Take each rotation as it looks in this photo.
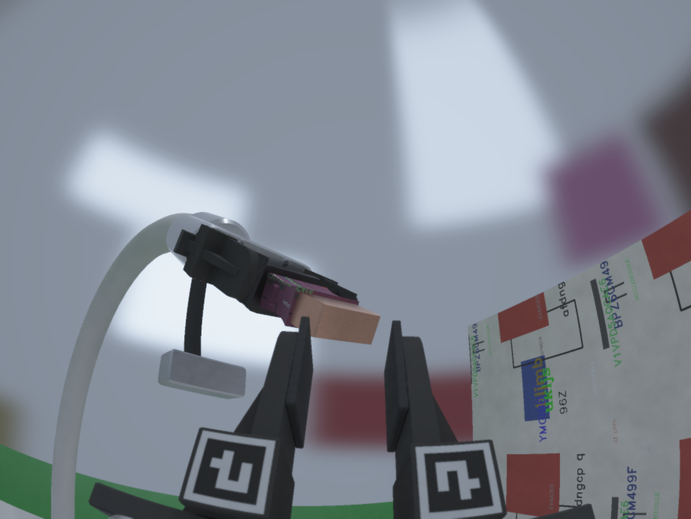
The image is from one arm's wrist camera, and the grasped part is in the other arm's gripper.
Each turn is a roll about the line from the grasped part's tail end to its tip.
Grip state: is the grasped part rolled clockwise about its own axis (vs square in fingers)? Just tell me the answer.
no
